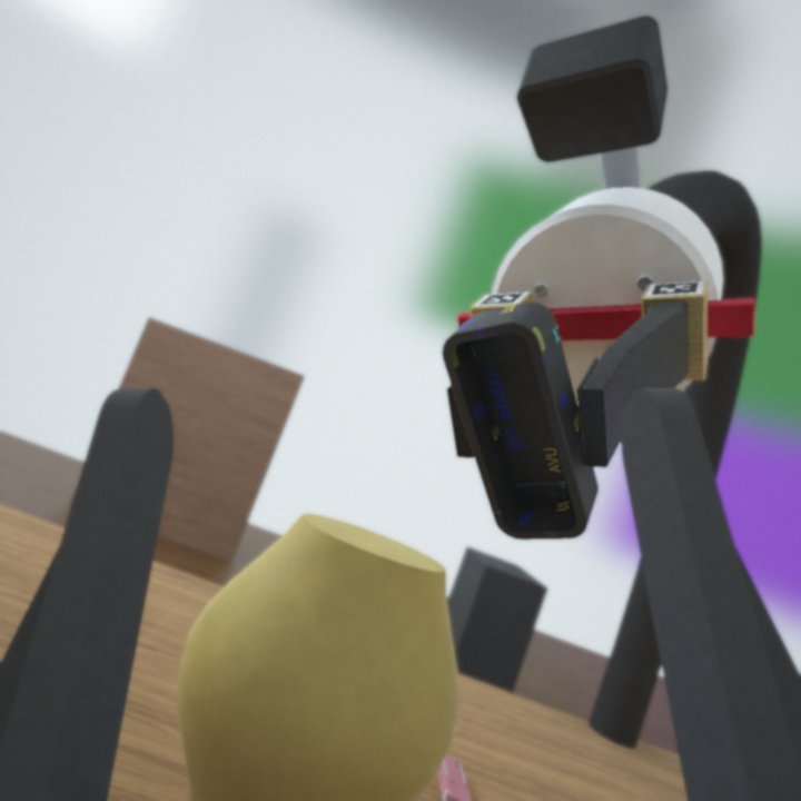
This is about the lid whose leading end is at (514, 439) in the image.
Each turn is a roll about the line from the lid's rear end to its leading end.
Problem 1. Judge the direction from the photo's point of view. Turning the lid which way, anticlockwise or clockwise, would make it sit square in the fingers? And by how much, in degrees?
9° clockwise
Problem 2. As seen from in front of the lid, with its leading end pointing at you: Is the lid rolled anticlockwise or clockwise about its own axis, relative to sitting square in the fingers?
Anticlockwise
